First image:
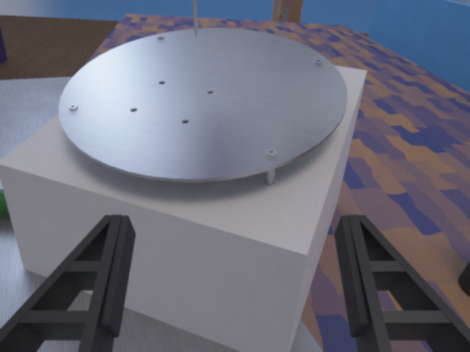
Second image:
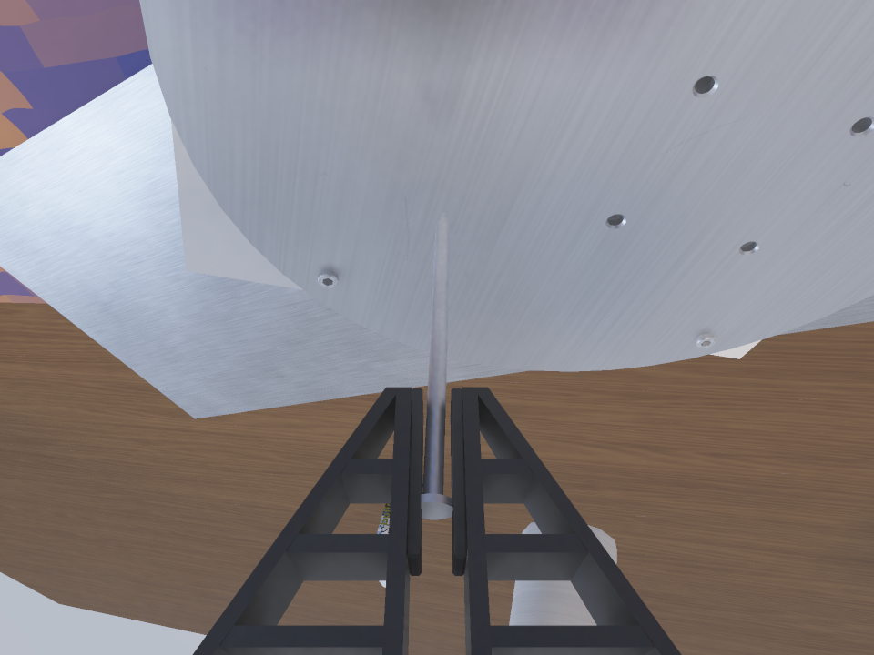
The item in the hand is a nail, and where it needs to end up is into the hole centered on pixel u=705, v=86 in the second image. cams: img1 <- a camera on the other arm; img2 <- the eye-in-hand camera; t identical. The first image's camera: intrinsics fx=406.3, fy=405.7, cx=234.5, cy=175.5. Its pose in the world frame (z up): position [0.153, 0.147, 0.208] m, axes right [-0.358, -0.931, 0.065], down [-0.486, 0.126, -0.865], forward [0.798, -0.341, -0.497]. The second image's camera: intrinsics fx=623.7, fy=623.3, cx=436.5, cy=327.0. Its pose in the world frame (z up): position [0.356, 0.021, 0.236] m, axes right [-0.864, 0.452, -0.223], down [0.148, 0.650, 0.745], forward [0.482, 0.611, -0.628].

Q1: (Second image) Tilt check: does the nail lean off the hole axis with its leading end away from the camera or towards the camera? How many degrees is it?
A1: away, 1.9 degrees
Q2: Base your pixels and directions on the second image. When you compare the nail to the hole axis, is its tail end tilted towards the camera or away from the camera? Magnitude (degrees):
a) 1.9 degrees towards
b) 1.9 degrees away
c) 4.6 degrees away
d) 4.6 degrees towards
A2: a
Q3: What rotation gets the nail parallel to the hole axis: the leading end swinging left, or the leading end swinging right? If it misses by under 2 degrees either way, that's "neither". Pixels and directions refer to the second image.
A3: neither
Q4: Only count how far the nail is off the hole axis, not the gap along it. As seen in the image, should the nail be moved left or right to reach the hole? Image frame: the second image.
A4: Right
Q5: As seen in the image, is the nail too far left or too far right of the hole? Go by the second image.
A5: Too far left
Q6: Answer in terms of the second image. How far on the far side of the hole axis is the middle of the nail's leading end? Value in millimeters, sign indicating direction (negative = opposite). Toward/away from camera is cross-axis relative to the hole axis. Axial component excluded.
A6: +0.7
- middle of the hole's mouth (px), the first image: [210, 91]
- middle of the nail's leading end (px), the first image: [196, 37]
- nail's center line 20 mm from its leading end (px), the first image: [194, 3]
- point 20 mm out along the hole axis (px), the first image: [207, 58]
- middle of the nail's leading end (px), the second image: [443, 212]
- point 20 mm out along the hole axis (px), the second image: [741, 167]
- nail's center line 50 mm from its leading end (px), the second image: [432, 495]
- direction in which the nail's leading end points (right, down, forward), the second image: [0.03, -0.79, 0.62]
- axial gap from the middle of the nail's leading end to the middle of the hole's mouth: 12.8 mm
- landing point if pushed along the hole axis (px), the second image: [443, 163]
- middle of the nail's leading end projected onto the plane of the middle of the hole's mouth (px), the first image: [197, 56]
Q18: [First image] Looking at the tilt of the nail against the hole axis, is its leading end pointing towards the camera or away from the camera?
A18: towards
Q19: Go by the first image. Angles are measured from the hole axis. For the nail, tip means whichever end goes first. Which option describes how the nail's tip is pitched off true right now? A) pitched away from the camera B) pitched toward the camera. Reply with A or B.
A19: B
